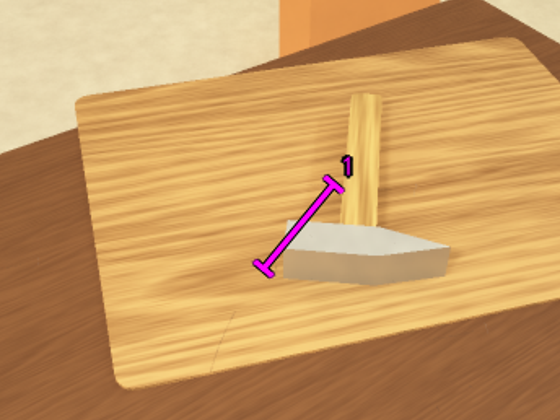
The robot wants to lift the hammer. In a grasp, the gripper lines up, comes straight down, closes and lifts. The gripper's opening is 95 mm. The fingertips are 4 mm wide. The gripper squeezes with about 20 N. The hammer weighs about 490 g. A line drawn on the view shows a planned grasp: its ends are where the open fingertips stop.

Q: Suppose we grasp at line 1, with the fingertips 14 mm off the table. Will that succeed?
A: No
